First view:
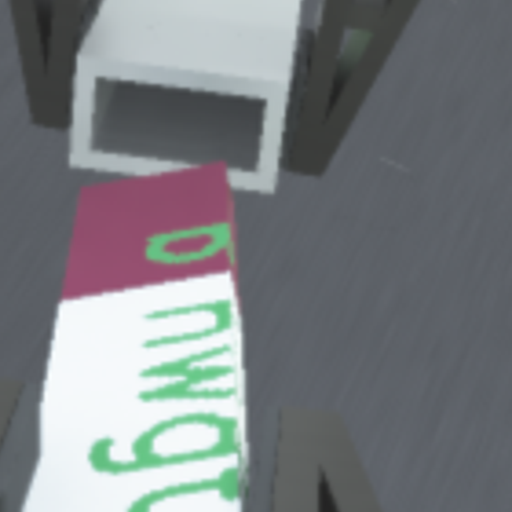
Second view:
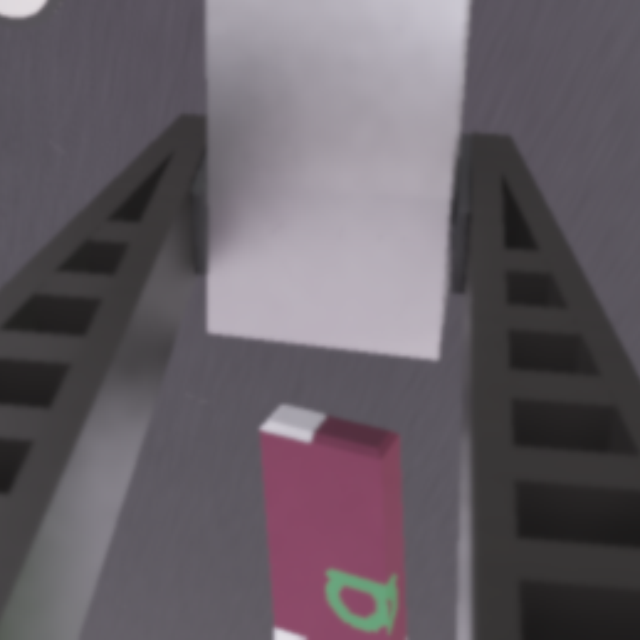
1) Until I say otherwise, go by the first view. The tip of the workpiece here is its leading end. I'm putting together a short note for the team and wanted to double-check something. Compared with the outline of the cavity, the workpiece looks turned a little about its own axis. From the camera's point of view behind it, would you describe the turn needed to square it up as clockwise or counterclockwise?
Clockwise

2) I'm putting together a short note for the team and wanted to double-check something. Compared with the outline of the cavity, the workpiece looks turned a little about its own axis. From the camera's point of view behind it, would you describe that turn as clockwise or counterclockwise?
Counterclockwise

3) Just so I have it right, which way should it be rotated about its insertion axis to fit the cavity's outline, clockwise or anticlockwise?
Clockwise

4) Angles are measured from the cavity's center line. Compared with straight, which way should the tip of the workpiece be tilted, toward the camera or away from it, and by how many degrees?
Toward the camera, 4°

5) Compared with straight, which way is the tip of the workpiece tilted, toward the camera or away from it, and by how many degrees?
Away from the camera, 4°

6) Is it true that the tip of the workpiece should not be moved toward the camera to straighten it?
No

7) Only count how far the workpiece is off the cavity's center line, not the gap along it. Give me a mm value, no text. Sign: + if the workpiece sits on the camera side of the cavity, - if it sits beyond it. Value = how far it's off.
-1.5

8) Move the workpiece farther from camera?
No

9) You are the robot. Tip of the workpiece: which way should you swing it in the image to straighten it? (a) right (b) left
a

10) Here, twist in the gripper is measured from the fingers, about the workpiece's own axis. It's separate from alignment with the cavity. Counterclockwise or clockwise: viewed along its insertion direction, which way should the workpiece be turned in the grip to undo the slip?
It should be turned clockwise in the grip.

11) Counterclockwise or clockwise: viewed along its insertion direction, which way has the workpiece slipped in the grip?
It has slipped counterclockwise in the grip.

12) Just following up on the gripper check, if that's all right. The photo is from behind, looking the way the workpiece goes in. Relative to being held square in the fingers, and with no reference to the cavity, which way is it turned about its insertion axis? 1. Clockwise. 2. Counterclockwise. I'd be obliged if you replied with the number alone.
2
